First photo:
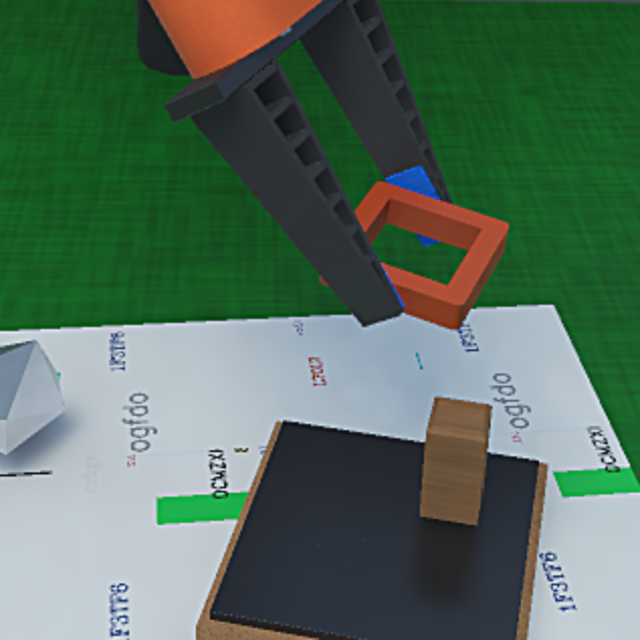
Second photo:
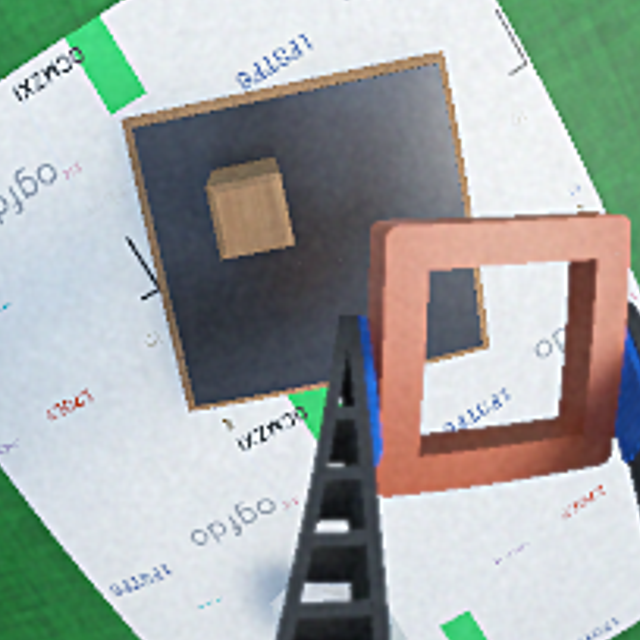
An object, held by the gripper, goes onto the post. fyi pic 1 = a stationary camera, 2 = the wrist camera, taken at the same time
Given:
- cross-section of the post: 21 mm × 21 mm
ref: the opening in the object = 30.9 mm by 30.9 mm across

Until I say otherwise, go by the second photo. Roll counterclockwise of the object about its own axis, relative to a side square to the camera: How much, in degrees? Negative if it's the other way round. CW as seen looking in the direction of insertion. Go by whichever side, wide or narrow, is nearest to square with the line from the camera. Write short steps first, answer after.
Across its leading end, its midline runs from [479, 461] to [493, 215]
Square to the camera, that would run from [419, 451] to [553, 232]
So it's rolled about 32° counterclockwise
Answer: +32
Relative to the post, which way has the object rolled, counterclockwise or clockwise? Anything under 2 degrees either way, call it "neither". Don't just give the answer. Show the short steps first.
Across its leading end, its midline runs from [479, 461] to [493, 215]
Matched to the post, that would run from [502, 456] to [469, 219]
So it's rolled about 12° clockwise
Answer: Clockwise
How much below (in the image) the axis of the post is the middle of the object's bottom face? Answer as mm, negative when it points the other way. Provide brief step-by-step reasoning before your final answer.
Leading end at [489, 344], post at [250, 217]
Gap along the axis ≈ 83.5 mm
Pushed straight on, it lands at [397, 240]
Its miss has a component of 23.1 px down in the image
Scale that way ≈ 3.54 px/mm
Offset = 23.1 / 3.54 = 6.5 mm
Answer: +6.5
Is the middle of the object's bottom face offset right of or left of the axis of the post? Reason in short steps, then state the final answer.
Leading end at [489, 344], post at [250, 217]
Gap along the axis ≈ 83.5 mm
Pushed straight on, it lands at [397, 240]
Its miss has a component of 148.6 px right
Scale that way ≈ 3.57 px/mm
Offset = 148.6 / 3.57 = 41.6 mm
Answer: Right
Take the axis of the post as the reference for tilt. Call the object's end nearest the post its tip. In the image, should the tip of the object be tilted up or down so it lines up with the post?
up
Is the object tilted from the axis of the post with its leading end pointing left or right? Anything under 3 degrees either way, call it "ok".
Left
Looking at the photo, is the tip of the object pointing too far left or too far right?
It's pointing too far left.
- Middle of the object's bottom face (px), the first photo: [413, 265]
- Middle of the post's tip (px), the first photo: [460, 414]
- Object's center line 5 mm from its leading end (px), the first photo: [415, 252]
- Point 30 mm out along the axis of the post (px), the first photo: [466, 344]
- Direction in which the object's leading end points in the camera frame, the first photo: [-0.09, 0.82, 0.57]
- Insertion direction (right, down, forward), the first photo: [-0.04, 0.88, 0.46]
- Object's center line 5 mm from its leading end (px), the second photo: [500, 351]
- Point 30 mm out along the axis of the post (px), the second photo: [250, 241]
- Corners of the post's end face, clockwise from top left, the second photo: [213, 194], [274, 181], [286, 241], [226, 253]
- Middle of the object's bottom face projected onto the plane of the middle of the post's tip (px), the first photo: [399, 478]
